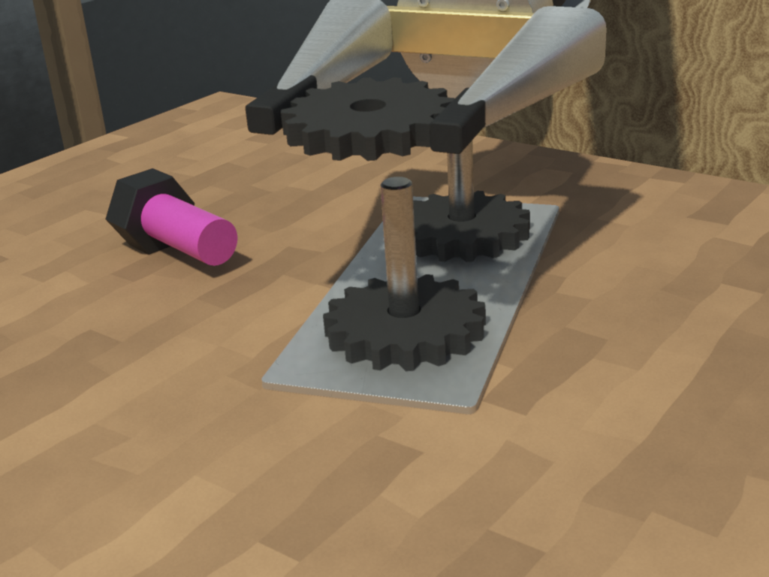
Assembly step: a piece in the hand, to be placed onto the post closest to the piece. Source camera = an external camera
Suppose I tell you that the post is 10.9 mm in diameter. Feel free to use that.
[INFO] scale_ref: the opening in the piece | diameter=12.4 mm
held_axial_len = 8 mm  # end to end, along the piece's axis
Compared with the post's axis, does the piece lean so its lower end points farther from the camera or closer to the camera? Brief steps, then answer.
Lower end at [369, 127]
10 mm back along its center line: [367, 99]
If it were straight, that would be at [367, 99]
The difference has a component of 0.4 px closer to the camera
At about 0.87 px/mm, that's 0.4 / 0.87 = 0.5 mm
Its top leans asin(0.5 / 10) = 3° that way, so its lower end points farther from the camera
Answer: Farther
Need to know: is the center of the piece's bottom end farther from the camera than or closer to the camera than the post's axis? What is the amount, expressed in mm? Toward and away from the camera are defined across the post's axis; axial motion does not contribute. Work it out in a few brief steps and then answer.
Lower end at [369, 127], post at [396, 181]
Gap along the axis ≈ 16.5 mm
Pushed straight on, it lands at [372, 173]
Its miss has a component of 10.1 px farther from the camera
Scale that way ≈ 1.04 px/mm
Offset = 10.1 / 1.04 = 9.7 mm
Answer: 9.7 mm farther
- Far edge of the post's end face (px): [395, 176]
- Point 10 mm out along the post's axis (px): [394, 153]
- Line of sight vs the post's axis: 69 deg
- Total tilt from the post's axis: 3 deg
